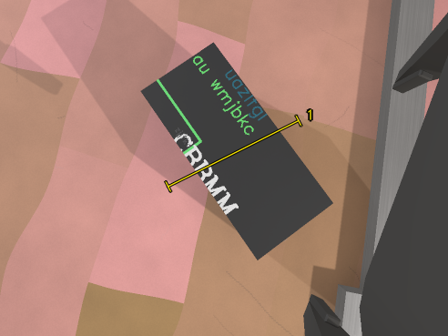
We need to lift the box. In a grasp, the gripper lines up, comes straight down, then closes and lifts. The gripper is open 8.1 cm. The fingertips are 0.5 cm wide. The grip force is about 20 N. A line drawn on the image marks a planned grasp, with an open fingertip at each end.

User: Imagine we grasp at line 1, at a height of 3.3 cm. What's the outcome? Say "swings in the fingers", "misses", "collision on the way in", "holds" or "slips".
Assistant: holds
